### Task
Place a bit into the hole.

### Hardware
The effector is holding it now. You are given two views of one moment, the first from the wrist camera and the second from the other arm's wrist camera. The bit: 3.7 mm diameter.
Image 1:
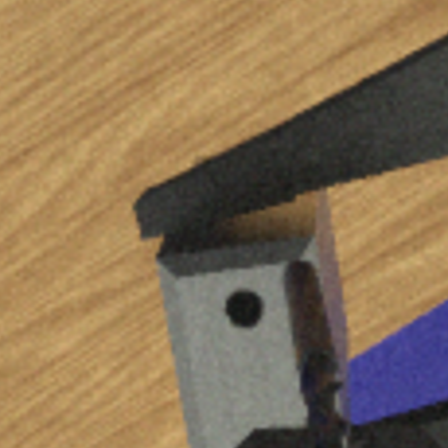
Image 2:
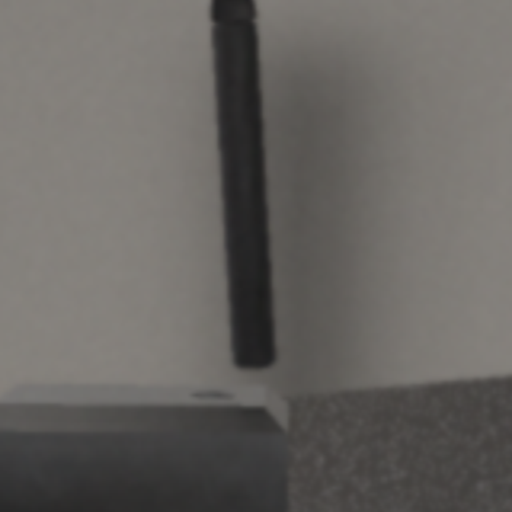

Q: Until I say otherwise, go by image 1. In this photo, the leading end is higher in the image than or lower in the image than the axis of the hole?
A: Higher

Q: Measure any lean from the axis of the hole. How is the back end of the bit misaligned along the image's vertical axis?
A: Tilted down

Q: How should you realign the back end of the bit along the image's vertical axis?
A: Tilt it up

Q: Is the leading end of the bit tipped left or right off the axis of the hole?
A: Left

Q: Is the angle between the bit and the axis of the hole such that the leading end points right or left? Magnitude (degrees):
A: 4 degrees left

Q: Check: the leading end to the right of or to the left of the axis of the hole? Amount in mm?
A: 6.0 mm right

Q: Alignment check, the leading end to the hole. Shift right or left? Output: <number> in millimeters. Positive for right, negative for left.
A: -6.0
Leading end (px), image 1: (300, 276)
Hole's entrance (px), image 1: (244, 309)
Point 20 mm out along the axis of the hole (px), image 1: (234, 364)
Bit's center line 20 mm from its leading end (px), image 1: (312, 339)
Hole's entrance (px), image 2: (215, 394)
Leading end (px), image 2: (254, 366)
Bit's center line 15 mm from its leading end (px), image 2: (243, 183)
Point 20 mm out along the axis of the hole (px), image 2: (216, 163)
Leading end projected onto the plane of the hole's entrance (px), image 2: (254, 405)
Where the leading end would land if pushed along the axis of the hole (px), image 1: (300, 268)

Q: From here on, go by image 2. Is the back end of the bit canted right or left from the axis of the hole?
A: Left
